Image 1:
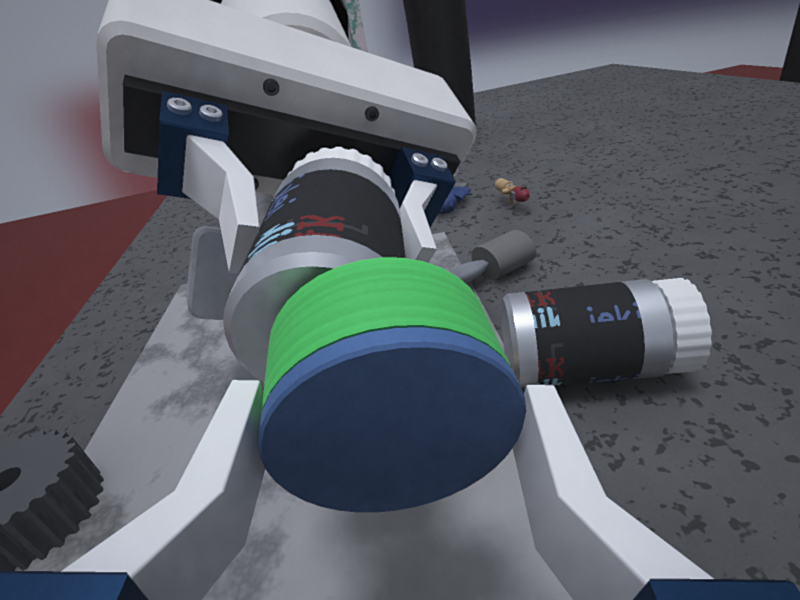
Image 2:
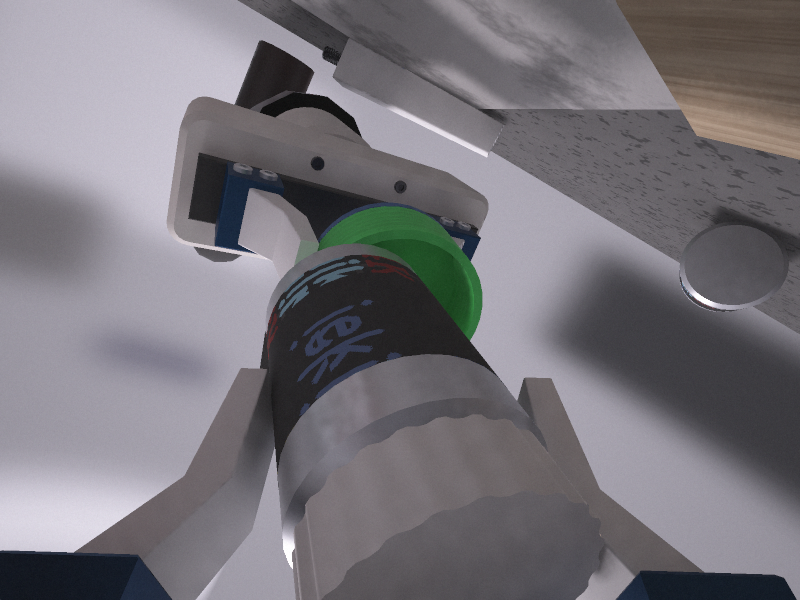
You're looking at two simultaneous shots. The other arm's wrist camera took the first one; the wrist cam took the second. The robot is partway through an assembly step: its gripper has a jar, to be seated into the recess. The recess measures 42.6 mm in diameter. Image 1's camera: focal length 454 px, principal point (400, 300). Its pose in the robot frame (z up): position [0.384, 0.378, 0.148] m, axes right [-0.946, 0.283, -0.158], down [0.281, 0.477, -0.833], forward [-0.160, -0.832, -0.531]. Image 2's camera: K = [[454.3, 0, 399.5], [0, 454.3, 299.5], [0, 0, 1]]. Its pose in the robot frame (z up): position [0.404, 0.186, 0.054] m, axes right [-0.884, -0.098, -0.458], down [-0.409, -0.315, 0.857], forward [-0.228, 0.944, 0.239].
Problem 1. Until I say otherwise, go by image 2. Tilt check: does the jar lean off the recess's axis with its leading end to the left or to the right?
left
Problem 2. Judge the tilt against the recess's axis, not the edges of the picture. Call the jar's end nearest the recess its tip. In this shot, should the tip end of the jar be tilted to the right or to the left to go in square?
It should be tilted to the right.
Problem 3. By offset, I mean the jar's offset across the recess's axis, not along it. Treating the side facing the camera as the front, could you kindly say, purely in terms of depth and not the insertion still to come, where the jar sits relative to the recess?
In front of it
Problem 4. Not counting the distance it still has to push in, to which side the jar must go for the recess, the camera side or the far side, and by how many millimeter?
To the far side, 4.6 mm.
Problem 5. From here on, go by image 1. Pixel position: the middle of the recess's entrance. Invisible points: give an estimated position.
(381, 350)
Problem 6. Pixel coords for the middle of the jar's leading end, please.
(319, 339)
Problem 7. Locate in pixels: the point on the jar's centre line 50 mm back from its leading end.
(335, 233)
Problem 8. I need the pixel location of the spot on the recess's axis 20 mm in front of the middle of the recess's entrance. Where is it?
(372, 295)
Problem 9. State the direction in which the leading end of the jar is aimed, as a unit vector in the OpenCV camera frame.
[0.05, 0.58, -0.82]
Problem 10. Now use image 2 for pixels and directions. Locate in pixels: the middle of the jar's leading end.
(348, 316)
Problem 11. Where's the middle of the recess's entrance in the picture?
(397, 314)
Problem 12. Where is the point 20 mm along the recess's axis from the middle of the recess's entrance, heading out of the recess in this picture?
(413, 357)
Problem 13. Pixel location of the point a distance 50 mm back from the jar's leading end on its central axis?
(407, 464)
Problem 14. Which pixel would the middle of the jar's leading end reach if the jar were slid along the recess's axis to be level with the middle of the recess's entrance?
(347, 311)
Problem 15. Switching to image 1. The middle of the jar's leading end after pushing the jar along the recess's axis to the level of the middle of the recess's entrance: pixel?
(319, 346)
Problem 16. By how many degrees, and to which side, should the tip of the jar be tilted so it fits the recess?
5.9° to the right
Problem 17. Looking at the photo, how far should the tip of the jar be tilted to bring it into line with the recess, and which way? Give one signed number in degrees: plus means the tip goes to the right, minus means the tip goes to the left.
5.9°
